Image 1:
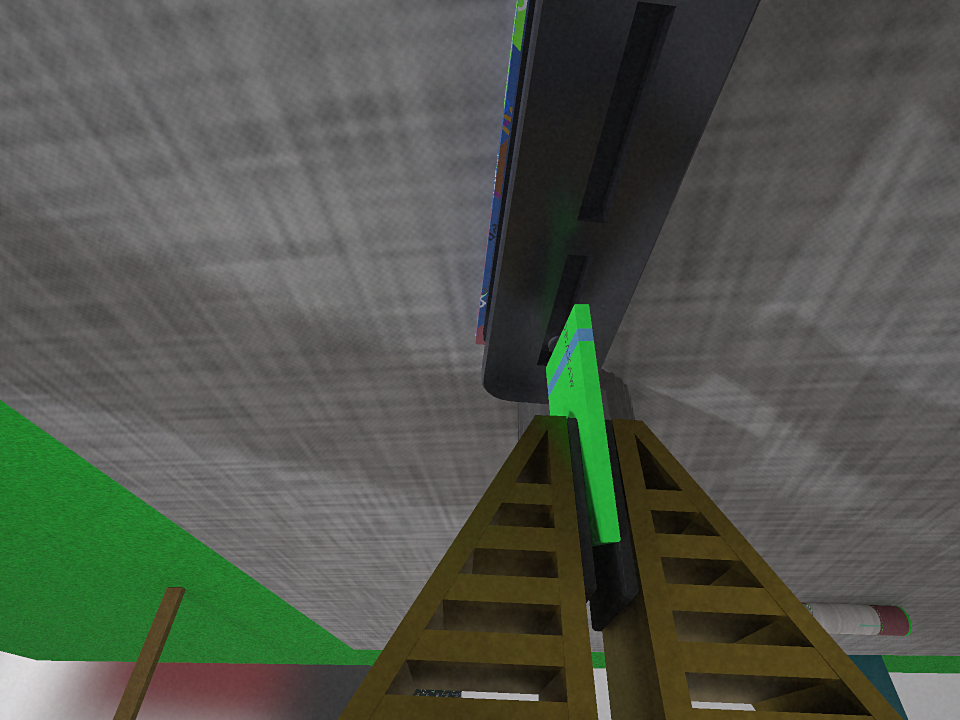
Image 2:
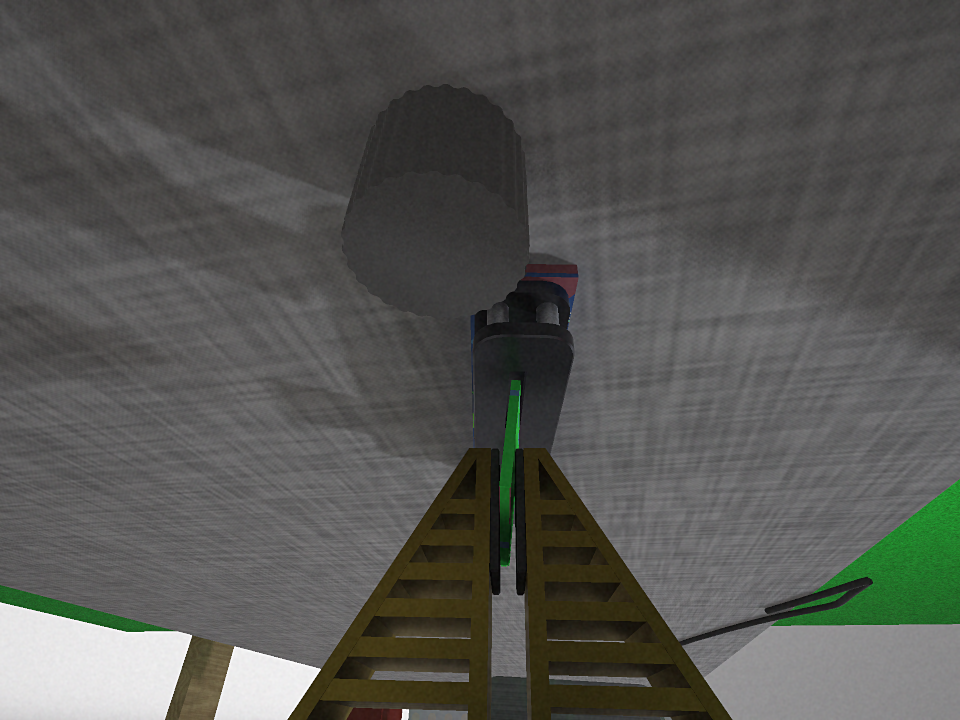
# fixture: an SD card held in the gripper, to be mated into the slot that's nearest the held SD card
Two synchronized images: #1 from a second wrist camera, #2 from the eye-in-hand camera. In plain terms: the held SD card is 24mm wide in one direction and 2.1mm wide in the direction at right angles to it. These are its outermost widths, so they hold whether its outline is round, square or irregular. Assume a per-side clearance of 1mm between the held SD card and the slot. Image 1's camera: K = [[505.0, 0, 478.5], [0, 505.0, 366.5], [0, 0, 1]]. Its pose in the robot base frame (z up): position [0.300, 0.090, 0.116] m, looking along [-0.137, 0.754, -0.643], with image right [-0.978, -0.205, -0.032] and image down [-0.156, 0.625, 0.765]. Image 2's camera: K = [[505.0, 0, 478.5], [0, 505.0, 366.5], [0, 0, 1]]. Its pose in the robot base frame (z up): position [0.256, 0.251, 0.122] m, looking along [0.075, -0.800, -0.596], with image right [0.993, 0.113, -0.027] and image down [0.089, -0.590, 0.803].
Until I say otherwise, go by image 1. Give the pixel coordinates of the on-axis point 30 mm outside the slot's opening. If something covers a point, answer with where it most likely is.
(578, 477)
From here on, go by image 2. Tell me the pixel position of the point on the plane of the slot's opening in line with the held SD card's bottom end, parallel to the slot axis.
(514, 401)
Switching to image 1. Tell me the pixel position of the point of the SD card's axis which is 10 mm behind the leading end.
(570, 397)
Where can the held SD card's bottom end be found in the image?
(564, 339)
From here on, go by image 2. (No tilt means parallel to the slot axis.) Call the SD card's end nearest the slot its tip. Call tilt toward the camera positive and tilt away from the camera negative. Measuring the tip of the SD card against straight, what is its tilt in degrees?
-18°
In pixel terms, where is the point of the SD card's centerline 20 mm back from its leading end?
(509, 481)
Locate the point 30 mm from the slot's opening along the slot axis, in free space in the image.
(517, 520)
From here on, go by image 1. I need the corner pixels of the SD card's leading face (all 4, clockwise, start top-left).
(574, 303), (588, 303), (556, 366), (545, 366)
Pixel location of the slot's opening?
(562, 317)
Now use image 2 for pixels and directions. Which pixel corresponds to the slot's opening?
(515, 402)
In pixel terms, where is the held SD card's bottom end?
(515, 419)
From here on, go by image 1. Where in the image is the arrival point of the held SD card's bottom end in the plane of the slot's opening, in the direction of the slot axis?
(562, 317)
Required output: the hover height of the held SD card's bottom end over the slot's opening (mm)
5.0
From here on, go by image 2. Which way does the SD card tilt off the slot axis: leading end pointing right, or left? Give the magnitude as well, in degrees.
4° right
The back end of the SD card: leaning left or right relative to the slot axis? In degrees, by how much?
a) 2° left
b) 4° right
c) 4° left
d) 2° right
c
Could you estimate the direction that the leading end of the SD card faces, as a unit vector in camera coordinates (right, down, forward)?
[0.12, -0.58, 0.81]
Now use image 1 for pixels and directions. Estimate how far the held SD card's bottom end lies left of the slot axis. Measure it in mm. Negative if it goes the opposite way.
0.0
